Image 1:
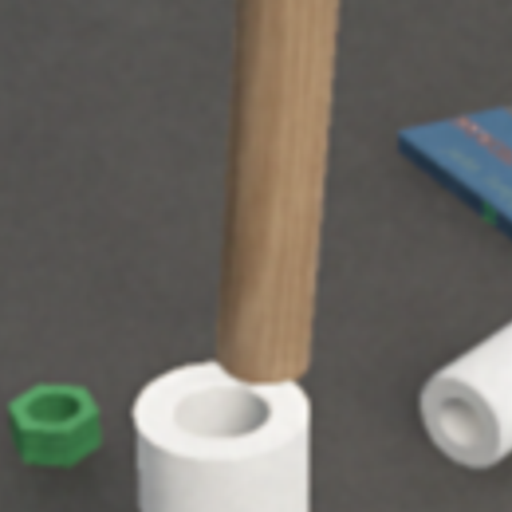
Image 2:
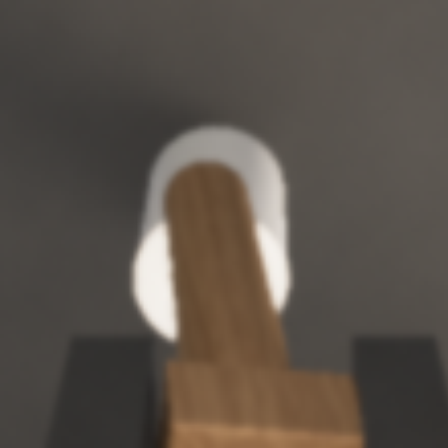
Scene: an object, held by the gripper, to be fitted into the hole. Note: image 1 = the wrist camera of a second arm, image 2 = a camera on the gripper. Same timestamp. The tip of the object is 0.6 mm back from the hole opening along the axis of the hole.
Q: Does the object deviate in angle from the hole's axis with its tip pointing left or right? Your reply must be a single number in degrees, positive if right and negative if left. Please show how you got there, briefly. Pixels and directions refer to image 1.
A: Tip at x=261, y=359
30 mm back along its center line: x=275, y=162
If it were straight, that would be at x=258, y=157
The difference has a component of 16.1 px right
At about 7.95 px/mm, that's 16.1 / 7.95 = 2.0 mm
Its rear end leans asin(2.0 / 30) = 4° that way, so its tip points left
=> -4
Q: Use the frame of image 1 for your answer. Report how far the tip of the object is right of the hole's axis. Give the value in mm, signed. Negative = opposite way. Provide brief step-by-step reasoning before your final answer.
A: Tip at x=261, y=359, hole at x=221, y=409
Gap along the axis ≈ 0.6 mm
Pushed straight in, it lands at x=261, y=363
Its miss has a component of 41.1 px right
Scale that way ≈ 7.64 px/mm
Offset = 41.1 / 7.64 = 5.4 mm
=> +5.4
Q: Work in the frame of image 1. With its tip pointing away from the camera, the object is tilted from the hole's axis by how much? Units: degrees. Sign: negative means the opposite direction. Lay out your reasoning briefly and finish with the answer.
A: If it were straight, the object would be seen about 58° from end-on
It's seen about 56° from end-on
Its rear end leans 58 - 56 = 2° toward the camera, so its tip points away from the camera
=> +2
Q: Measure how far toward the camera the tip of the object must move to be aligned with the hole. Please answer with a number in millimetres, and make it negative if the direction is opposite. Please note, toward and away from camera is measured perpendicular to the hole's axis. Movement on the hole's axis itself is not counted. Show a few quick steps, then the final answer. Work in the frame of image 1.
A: Image 1: tip at x=261, y=359, hole at x=221, y=409
Image 2: tip at x=206, y=201, hole at x=211, y=279
Let g be the gap along the axis, d the offset away from image 1's camera, and s the offset to the right in image 1
s ≈ 5.4 mm
In image 1 it looks 6.6 mm out along the axis: 0.83 g + 0.55 d - 0.01 s = 6.6
In image 2 it looks -11.0 mm out along the axis: 0.37 g - 0.78 d - 0.5 s = -11.0
Solving: g = 0.7 mm, d = 11.0 mm
=> +11.0
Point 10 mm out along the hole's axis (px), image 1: x=219, y=343
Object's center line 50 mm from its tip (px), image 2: x=230, y=344
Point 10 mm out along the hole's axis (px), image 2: x=209, y=306
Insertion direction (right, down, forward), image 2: [0.00, -0.38, 0.92]
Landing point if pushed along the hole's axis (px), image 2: x=206, y=200
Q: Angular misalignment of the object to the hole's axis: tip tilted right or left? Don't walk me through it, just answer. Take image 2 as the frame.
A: Left
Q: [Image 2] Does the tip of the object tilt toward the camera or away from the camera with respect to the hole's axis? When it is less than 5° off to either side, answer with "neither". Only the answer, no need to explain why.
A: neither
